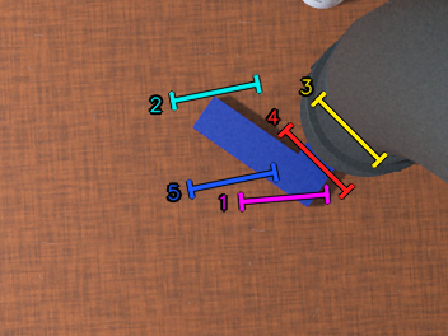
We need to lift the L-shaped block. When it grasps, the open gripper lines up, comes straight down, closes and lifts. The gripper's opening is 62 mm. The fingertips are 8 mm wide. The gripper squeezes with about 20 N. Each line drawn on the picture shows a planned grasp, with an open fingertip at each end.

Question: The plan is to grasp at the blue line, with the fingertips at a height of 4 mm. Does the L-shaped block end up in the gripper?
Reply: No.
